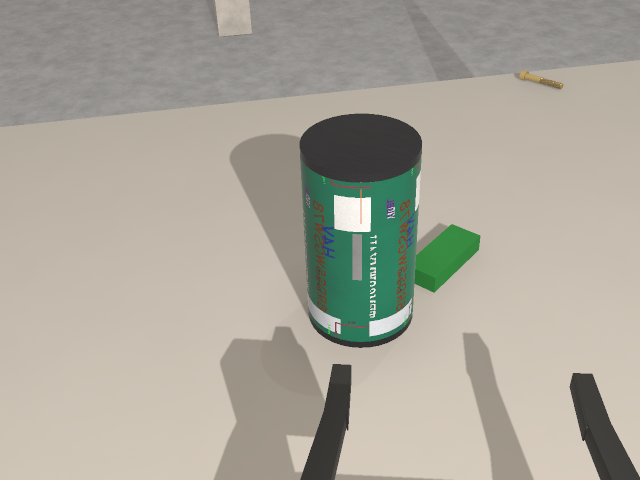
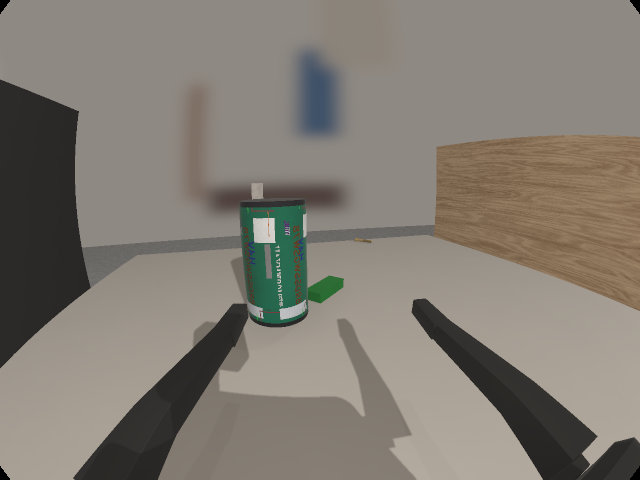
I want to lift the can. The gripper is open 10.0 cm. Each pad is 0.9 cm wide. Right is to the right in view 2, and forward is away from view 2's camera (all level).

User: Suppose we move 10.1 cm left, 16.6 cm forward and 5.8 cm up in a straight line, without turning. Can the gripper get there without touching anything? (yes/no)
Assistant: no
